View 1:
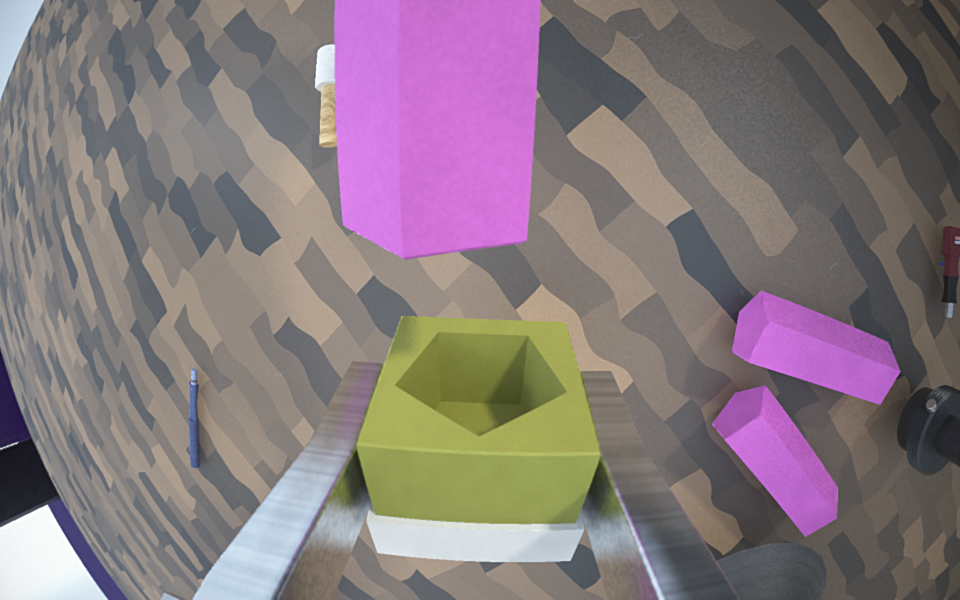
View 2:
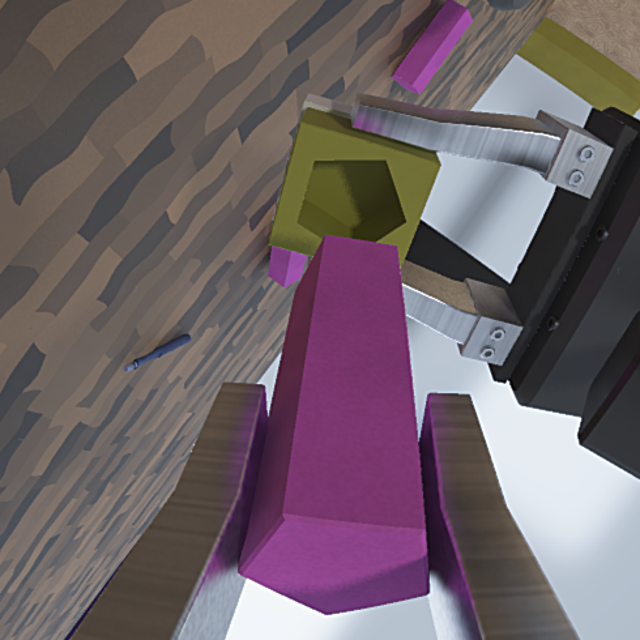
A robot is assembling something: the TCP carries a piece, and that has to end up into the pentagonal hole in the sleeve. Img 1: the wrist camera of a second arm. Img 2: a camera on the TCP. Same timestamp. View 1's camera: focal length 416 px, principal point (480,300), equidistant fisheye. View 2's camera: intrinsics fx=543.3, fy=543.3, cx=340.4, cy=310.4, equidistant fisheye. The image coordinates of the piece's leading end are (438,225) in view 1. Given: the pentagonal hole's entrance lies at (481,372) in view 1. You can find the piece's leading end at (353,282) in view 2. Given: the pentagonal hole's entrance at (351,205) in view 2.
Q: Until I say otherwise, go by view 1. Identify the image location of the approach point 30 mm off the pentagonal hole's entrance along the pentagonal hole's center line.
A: (487,218)
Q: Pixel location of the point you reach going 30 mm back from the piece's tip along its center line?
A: (439,19)
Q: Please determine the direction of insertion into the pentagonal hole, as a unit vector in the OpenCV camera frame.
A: [-0.03, 0.88, 0.48]
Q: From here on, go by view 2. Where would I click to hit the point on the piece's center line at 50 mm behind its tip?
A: (346,432)
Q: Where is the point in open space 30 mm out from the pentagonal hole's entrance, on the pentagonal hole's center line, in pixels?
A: (348,252)
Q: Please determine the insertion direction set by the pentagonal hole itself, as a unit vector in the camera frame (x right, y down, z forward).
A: [0.04, -0.54, 0.84]
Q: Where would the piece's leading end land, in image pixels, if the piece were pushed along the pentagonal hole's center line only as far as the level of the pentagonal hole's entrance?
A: (355,231)
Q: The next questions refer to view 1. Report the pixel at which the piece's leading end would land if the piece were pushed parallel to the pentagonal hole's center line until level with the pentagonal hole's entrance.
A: (441,382)
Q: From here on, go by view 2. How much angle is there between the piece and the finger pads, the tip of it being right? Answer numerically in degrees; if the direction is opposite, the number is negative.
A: 0
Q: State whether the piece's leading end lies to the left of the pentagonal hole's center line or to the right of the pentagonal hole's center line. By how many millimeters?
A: Right, 2 mm
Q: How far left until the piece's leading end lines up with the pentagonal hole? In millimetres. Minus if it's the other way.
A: +2
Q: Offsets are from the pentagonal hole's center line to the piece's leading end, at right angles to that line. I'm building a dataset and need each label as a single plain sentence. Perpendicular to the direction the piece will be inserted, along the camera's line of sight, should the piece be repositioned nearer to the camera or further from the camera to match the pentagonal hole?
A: It should be repositioned nearer to the camera.
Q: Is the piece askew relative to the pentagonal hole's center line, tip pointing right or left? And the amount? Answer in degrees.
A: 0°
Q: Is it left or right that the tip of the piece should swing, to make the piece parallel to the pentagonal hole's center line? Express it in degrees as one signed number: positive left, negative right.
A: 0
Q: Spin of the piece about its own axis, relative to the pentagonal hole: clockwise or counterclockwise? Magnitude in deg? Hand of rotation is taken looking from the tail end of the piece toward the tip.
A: Clockwise, 10°
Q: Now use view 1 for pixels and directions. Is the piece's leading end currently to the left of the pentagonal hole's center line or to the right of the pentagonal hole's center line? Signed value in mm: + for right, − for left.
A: -7
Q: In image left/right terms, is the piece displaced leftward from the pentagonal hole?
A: Yes
